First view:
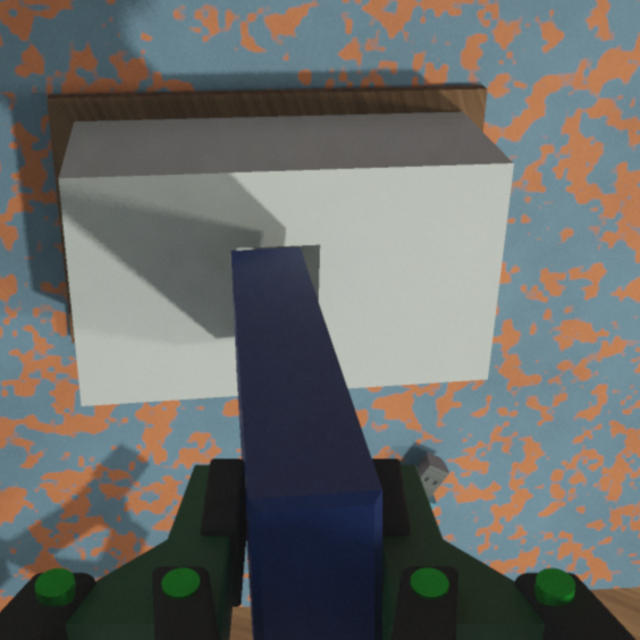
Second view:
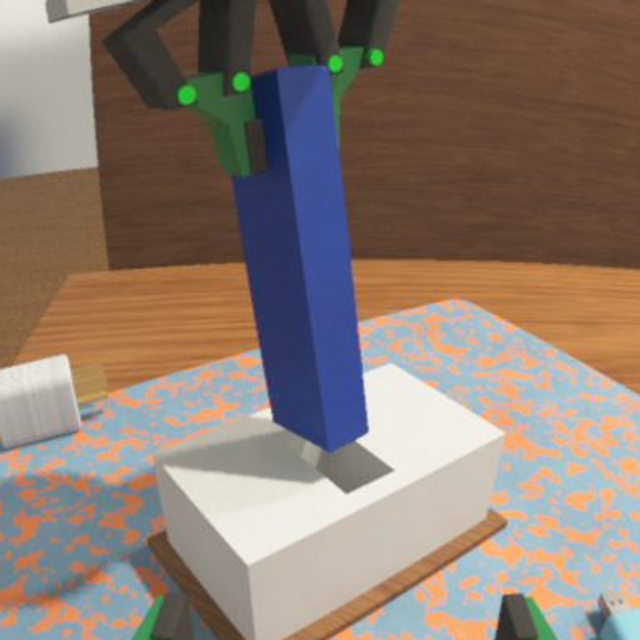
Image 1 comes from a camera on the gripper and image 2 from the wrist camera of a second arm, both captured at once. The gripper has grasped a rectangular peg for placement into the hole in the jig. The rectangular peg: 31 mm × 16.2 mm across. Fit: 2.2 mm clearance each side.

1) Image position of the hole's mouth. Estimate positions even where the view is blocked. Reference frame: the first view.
[278, 309]
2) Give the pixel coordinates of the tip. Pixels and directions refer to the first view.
[267, 309]
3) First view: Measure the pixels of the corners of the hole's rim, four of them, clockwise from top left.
[236, 248], [320, 244], [316, 366], [237, 371]
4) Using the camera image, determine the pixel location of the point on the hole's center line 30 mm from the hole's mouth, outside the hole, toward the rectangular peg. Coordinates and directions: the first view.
[293, 376]
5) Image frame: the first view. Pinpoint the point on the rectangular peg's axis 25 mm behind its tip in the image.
[274, 348]
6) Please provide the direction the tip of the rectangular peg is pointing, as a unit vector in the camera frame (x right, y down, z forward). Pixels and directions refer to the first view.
[-0.10, -0.25, 0.96]
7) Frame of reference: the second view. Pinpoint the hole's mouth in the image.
[337, 455]
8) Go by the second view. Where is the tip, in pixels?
[319, 430]
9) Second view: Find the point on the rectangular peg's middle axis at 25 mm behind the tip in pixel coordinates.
[309, 359]
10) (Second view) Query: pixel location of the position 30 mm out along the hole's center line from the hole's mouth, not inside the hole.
[340, 376]
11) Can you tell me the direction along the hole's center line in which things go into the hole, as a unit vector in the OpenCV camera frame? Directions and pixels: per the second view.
[-0.04, 0.81, 0.58]
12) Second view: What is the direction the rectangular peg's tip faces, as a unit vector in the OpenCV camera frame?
[0.11, 0.87, 0.49]
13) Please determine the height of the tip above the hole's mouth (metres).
0.009
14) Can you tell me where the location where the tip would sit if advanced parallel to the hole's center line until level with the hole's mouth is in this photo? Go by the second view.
[319, 451]
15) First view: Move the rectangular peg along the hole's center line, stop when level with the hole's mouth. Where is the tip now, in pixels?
[263, 292]
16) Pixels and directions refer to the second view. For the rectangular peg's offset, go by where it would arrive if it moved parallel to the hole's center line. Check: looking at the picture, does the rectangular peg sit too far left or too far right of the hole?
Too far left
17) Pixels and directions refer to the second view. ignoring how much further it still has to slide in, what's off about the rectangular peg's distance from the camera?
it's too far
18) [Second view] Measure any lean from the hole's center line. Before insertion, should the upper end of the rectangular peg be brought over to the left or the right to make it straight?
right
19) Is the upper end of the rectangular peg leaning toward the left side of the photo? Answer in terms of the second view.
Yes
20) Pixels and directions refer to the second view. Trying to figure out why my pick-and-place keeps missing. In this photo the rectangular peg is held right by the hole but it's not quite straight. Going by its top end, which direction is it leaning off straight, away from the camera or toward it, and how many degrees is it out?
Away from the camera, 6°
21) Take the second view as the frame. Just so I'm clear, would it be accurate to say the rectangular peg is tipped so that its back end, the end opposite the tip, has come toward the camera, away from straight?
No
